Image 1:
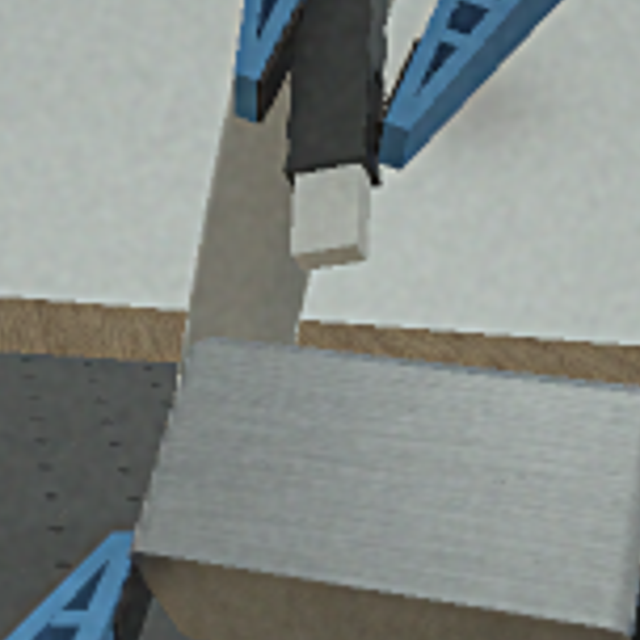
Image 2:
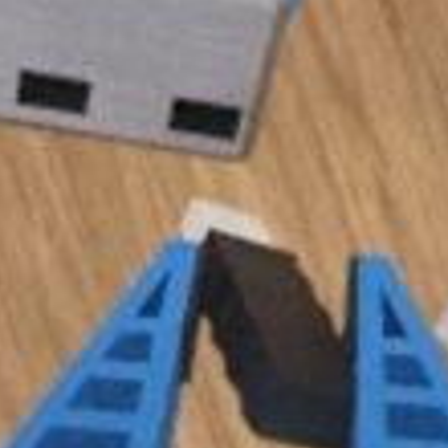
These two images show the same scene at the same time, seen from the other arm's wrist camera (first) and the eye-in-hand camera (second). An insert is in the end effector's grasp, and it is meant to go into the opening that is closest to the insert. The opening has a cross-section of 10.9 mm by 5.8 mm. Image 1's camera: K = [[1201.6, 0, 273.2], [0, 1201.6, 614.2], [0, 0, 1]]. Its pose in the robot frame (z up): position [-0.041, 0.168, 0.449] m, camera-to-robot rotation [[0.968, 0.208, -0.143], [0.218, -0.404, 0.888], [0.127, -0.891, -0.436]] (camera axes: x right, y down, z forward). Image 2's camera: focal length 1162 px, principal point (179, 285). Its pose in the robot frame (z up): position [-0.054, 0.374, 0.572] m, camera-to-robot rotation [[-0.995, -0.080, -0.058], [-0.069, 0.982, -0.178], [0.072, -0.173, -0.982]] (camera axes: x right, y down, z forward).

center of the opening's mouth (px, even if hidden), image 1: (292, 424)
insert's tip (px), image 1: (328, 258)
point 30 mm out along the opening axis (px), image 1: (341, 233)
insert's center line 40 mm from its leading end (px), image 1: (341, 12)
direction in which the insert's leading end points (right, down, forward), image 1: [-0.06, 0.97, -0.24]
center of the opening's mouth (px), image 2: (204, 119)
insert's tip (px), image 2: (219, 221)
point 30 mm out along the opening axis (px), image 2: (212, 220)
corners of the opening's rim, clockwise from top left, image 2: (173, 95), (243, 108), (235, 142), (166, 130)
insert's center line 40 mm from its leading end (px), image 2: (302, 390)
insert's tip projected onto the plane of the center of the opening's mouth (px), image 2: (211, 131)
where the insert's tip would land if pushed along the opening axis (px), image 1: (283, 430)

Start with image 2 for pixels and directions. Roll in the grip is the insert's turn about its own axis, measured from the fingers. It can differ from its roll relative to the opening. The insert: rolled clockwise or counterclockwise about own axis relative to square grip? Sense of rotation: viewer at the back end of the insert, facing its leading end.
clockwise

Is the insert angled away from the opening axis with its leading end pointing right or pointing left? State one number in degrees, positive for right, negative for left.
-10

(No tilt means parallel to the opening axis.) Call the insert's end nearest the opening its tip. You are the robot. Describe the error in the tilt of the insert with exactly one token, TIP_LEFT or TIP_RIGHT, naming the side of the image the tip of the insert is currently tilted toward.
TIP_LEFT

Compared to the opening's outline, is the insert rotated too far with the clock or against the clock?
with

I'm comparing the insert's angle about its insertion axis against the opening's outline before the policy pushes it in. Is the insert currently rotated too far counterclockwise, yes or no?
No.

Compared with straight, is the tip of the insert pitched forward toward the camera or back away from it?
The tip is pitched back away from the camera.

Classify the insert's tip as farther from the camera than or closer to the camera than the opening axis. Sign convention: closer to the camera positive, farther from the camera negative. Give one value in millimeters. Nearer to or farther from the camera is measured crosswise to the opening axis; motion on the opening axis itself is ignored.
-2.1

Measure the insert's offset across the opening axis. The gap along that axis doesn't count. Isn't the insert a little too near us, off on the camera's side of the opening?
No
